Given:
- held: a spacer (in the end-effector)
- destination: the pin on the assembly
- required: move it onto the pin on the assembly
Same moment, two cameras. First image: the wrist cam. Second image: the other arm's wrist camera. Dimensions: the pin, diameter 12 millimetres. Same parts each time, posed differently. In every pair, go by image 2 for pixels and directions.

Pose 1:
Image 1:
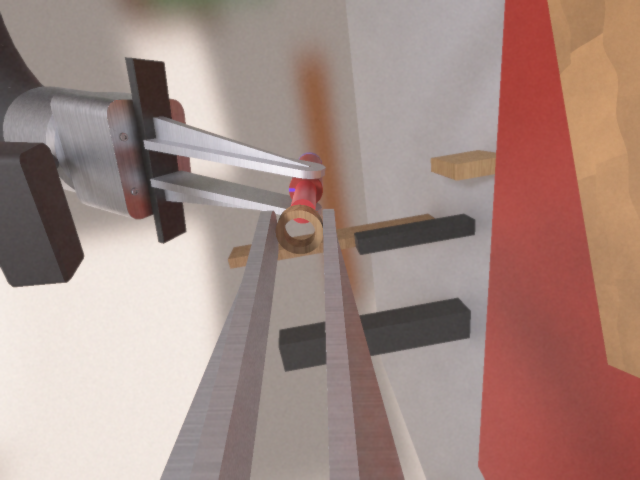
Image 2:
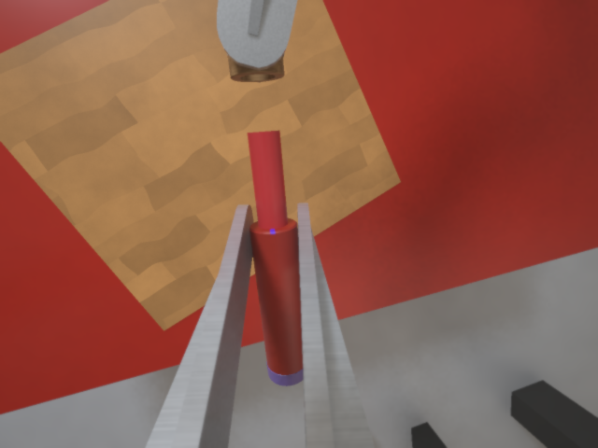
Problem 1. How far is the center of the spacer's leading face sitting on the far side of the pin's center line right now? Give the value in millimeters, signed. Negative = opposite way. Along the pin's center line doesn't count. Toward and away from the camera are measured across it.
0
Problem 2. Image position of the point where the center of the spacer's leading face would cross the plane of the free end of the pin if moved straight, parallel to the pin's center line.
[263, 131]

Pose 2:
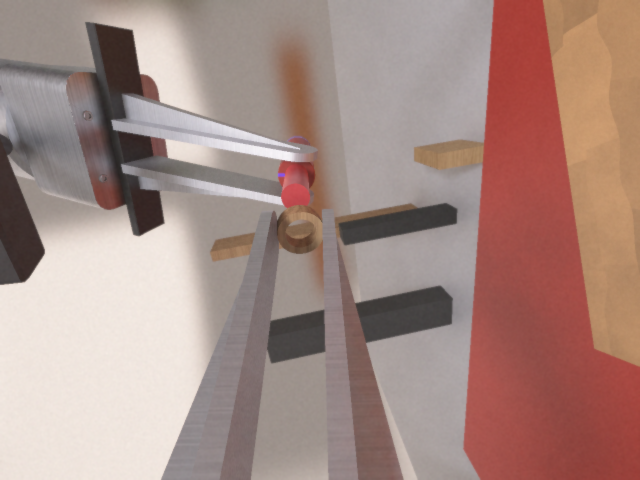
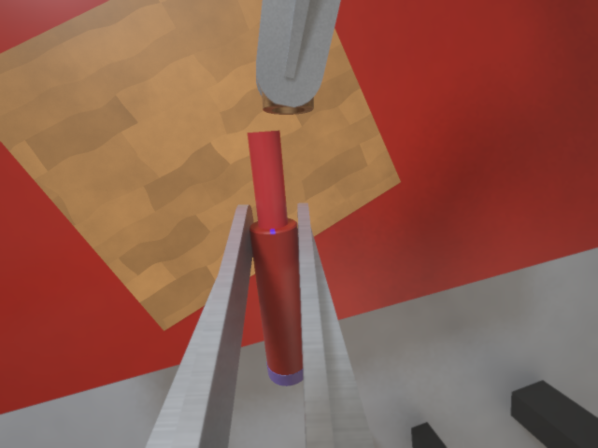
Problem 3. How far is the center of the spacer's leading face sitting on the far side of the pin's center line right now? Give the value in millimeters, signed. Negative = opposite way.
+2
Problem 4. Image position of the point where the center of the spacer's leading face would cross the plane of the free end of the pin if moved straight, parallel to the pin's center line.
[289, 129]

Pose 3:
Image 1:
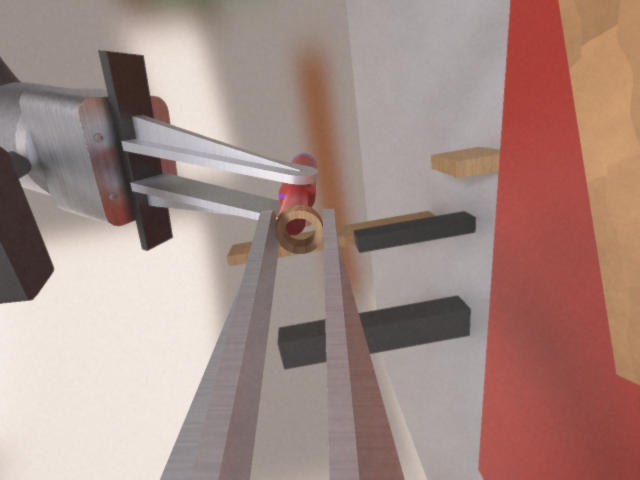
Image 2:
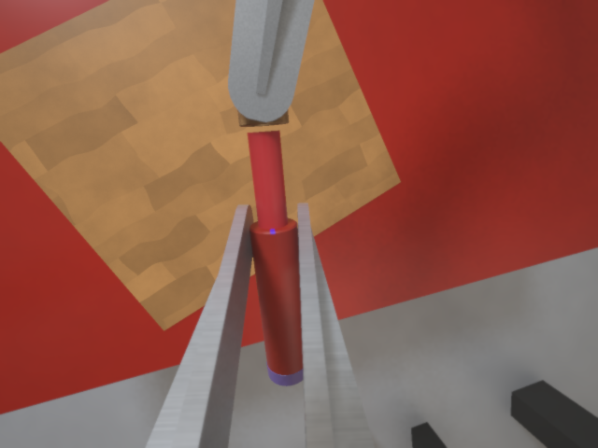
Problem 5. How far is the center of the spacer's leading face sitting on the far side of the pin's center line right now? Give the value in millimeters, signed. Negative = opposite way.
+4
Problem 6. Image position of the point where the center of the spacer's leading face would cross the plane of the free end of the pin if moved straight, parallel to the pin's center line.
[265, 131]

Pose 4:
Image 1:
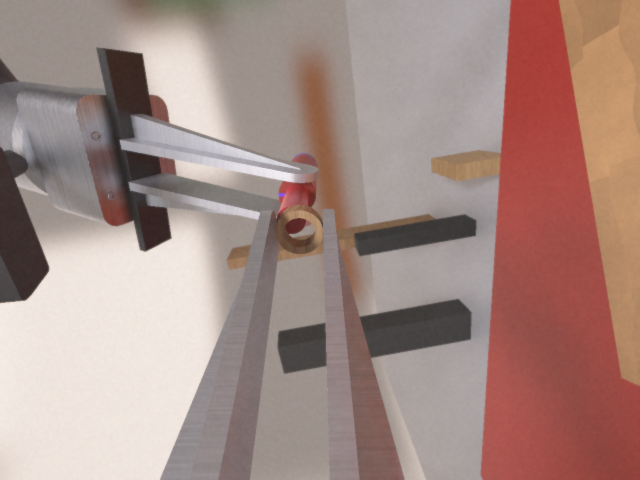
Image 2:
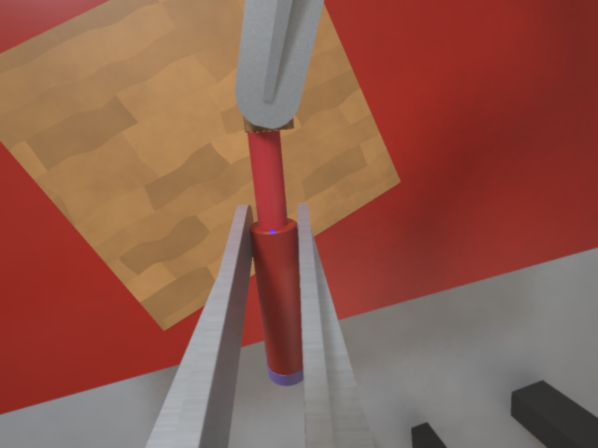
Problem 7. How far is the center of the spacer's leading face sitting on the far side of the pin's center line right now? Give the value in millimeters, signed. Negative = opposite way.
+4
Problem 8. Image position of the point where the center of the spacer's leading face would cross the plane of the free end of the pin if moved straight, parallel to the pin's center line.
[269, 131]

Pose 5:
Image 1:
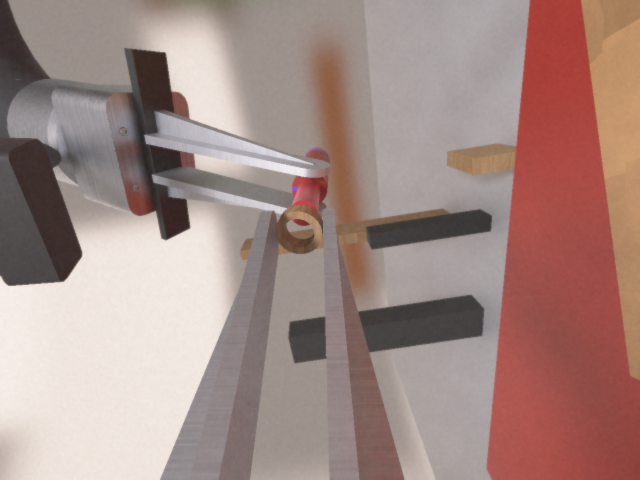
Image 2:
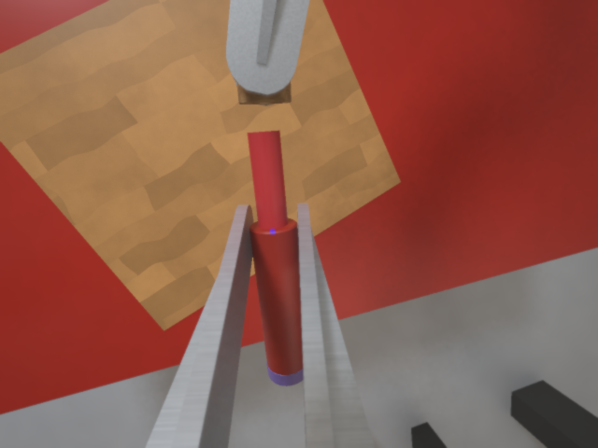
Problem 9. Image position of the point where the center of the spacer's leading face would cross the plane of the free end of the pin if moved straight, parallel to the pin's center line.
[268, 131]
